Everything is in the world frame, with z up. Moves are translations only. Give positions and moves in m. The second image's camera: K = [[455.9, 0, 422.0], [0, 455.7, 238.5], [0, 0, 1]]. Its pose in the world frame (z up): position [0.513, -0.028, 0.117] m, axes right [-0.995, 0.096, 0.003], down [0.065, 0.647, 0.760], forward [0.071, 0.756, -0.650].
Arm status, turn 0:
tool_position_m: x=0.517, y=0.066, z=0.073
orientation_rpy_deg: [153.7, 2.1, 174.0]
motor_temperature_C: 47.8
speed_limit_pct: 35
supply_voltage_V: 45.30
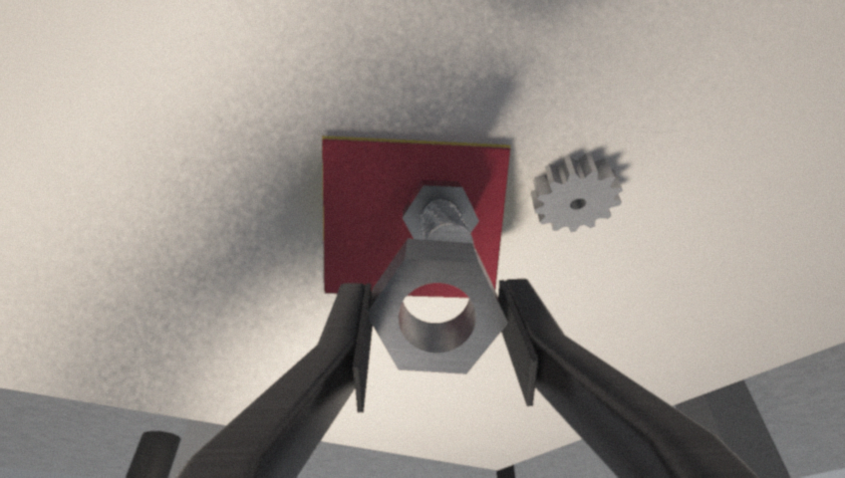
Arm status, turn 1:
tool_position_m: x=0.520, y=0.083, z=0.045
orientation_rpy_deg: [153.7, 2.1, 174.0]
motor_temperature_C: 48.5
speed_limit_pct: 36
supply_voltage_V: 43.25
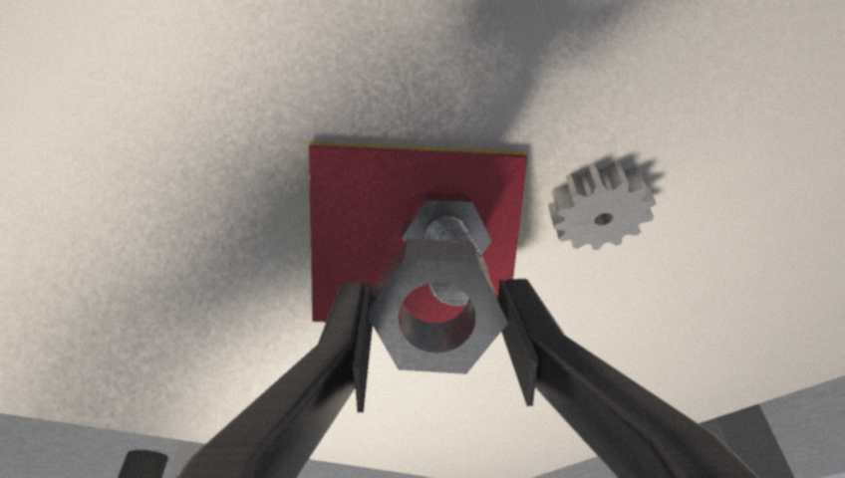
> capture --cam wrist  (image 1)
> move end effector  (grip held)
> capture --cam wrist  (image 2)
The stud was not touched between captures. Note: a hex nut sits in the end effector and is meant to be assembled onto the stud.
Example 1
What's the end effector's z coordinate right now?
0.045
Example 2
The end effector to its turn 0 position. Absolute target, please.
x=0.517, y=0.066, z=0.073
